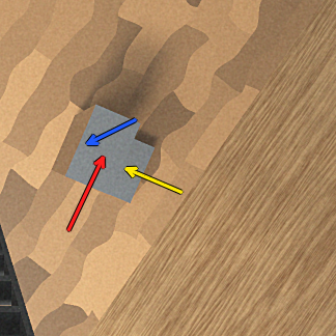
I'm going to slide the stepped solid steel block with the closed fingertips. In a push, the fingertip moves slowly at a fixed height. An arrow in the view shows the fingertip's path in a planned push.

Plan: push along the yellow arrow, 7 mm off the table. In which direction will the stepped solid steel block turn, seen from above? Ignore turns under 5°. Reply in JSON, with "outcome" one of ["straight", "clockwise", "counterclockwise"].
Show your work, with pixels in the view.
The push goes from (181, 192) to (126, 168).
In the view, it goes mostly left.
The center of mass is at (94, 152). Projected to the push's height, it's at (87, 152).
The push's line passes through the center of mass.
Pushing left, through the center of mass, slides it with almost no turn.
Answer: {"outcome": "straight"}
